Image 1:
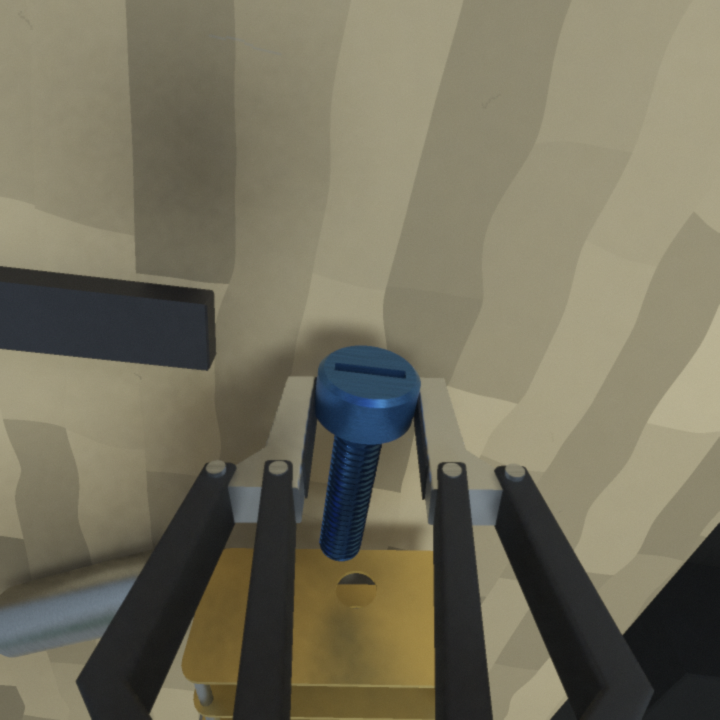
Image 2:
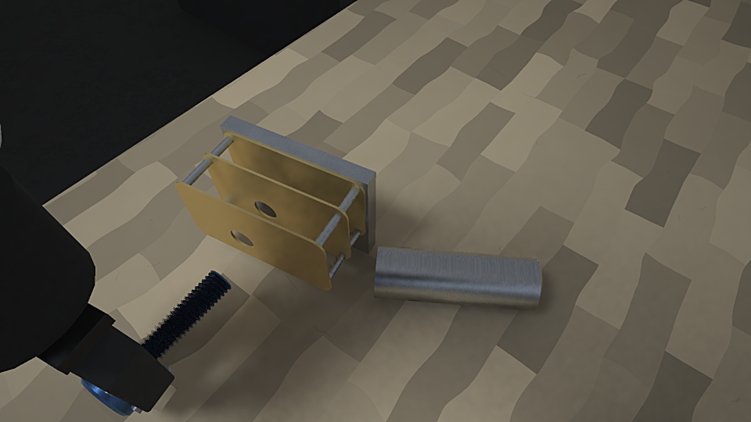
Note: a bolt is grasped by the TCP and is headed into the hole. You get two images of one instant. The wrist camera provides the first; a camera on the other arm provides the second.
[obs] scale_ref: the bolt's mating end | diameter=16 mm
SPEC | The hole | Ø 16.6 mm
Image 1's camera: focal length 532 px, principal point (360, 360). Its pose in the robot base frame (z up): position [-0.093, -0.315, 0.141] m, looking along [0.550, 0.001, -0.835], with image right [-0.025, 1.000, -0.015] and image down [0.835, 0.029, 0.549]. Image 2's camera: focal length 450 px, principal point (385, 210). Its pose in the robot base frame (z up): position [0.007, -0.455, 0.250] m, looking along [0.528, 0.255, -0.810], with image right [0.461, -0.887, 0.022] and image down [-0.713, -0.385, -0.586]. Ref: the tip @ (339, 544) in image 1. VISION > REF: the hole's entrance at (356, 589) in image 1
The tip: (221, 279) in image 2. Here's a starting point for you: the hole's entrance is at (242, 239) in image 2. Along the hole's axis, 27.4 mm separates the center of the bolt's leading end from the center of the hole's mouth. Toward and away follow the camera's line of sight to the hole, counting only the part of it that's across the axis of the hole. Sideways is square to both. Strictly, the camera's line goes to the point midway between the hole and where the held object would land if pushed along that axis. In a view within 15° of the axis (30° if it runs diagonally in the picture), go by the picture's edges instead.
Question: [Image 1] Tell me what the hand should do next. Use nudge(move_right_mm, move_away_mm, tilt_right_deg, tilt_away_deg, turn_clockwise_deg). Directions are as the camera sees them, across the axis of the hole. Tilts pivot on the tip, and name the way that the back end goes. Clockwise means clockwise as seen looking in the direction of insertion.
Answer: nudge(6.0, -0.5, -8, 0, 0)
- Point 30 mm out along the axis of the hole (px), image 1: (356, 540)
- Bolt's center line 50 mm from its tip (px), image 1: (357, 445)
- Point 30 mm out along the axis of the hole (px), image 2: (210, 278)
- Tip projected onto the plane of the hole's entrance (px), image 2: (250, 243)
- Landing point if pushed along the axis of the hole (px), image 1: (341, 588)
